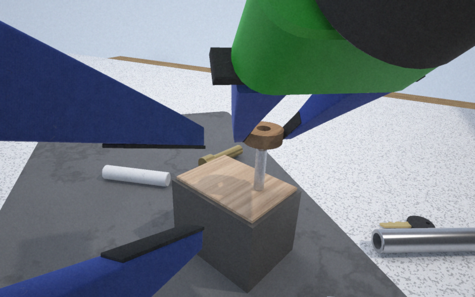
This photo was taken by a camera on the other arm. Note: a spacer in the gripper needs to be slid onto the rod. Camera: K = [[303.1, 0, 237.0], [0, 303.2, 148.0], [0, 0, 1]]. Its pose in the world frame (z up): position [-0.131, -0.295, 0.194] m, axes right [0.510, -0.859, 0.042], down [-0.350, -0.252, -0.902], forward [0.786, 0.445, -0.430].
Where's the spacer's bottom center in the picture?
[262, 141]
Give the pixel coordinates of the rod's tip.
[261, 147]
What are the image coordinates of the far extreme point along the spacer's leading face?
[263, 133]
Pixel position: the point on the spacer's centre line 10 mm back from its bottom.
[263, 128]
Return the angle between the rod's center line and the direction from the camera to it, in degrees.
65.0°
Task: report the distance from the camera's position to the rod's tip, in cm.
22.2 cm
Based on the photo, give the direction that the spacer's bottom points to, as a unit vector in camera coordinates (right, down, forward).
[-0.04, 0.90, 0.43]
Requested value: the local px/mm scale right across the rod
1.4
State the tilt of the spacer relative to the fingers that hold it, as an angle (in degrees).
48.2°
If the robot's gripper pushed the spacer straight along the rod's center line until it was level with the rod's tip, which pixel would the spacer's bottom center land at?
[262, 148]
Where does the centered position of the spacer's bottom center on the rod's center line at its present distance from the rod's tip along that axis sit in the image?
[262, 140]
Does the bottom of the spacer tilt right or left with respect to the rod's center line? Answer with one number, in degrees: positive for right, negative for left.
0.0
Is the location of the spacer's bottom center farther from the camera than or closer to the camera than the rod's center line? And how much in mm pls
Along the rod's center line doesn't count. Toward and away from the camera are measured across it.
closer, 0.9 mm
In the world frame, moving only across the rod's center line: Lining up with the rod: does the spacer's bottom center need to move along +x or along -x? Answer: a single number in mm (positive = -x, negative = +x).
-0.8
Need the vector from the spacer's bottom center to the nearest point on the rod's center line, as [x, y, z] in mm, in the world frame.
[0.8, 0.5, 0.0]
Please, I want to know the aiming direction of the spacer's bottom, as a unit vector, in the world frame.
[0.00, 0.00, -1.00]
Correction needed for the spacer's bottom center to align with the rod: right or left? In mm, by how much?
left, 0.1 mm
